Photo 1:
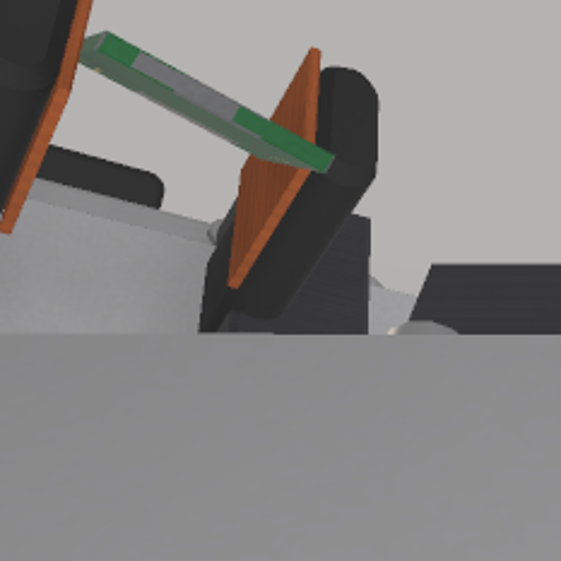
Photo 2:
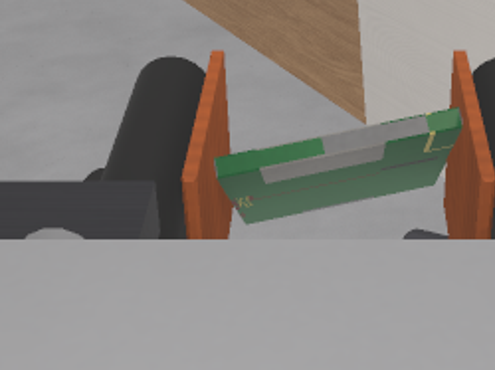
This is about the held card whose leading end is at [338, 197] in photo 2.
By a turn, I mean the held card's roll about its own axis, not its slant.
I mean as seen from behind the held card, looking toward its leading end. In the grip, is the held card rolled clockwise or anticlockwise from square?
anticlockwise

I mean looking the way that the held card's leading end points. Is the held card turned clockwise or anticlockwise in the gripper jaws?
anticlockwise

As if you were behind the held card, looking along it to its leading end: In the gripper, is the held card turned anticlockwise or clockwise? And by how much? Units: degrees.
12.1° anticlockwise

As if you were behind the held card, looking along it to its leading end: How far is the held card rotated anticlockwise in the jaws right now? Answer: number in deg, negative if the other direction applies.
12.1
